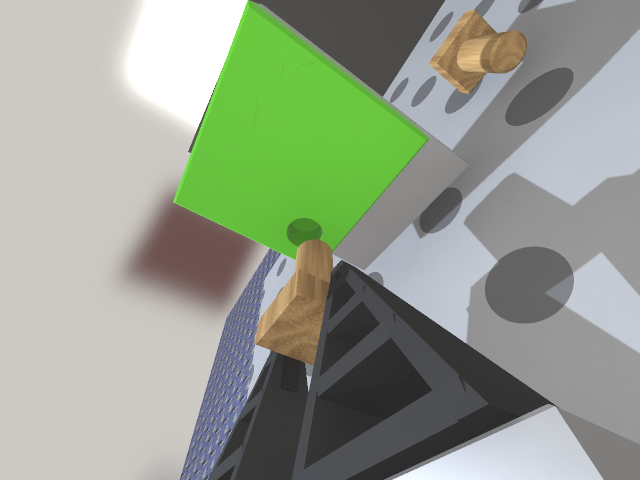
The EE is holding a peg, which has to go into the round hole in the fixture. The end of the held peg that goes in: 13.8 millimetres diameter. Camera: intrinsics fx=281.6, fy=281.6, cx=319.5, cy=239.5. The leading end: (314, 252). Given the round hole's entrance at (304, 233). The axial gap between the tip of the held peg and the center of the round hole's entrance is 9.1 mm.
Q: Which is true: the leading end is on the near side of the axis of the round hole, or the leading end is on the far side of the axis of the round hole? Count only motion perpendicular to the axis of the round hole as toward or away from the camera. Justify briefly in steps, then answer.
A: Leading end at (314, 252), round hole at (304, 233)
Gap along the axis ≈ 9.1 mm
Pushed straight in, it lands at (315, 238)
Its miss has a component of 4.6 px to the far side
Scale that way ≈ 1.97 px/mm
Offset = 4.6 / 1.97 = 2.3 mm
So: Far side
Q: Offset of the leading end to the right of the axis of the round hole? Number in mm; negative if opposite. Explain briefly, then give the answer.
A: Leading end at (314, 252), round hole at (304, 233)
Gap along the axis ≈ 9.1 mm
Pushed straight in, it lands at (315, 238)
Its miss has a component of 10.8 px right
Scale that way ≈ 2.43 px/mm
Offset = 10.8 / 2.43 = 4.4 mm
So: 4.4
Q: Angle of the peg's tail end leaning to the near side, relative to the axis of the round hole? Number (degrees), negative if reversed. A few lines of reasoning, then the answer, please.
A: If it were straight, the peg would be seen about 39° from end-on
It's seen about 37° from end-on
Its tail end leans 39 - 37 = 2° to the near side, so its leading end points to the far side
So: 2
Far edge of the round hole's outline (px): (303, 247)
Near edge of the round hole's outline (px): (305, 218)
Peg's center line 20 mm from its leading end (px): (313, 288)
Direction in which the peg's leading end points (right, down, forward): [0.00, -0.56, 0.83]
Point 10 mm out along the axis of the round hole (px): (303, 248)
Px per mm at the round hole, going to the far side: 2.0
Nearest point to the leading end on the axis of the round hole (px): (303, 247)
